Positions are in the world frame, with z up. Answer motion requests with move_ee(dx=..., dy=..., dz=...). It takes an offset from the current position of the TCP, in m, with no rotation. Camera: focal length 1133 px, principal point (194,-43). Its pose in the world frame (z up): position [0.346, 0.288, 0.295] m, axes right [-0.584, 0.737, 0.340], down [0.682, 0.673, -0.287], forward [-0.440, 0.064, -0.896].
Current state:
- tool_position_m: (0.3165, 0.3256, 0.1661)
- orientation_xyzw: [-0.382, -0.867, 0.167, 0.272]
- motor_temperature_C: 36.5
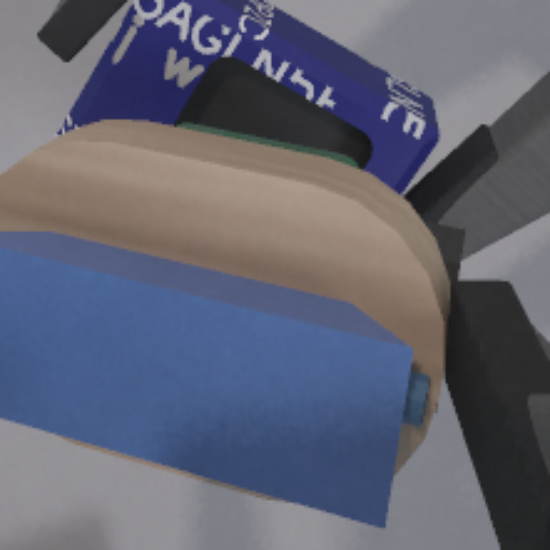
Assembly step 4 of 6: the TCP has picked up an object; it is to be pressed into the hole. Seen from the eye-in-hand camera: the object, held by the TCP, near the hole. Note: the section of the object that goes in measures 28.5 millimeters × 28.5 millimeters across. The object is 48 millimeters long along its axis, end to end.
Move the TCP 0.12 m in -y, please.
move_ee(dx=0.0000, dy=-0.1200, dz=0.0000)
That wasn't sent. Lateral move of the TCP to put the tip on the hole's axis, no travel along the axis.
move_ee(dx=0.0002, dy=-0.0019, dz=-0.0001)
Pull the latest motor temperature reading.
36.5 C
